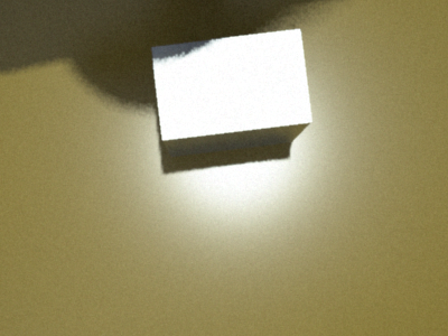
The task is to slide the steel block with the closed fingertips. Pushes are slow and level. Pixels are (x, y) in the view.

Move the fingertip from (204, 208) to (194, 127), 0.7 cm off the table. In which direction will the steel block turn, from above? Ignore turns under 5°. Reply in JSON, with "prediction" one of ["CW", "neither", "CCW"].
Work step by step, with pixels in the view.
In the view, it goes mostly up.
The center of mass is at (229, 99). Projected to the push's height, it's at (227, 107).
The push's line passes left of the center of mass.
Pushing up, left of the center of mass, turns it clockwise.
Answer: {"prediction": "CW"}
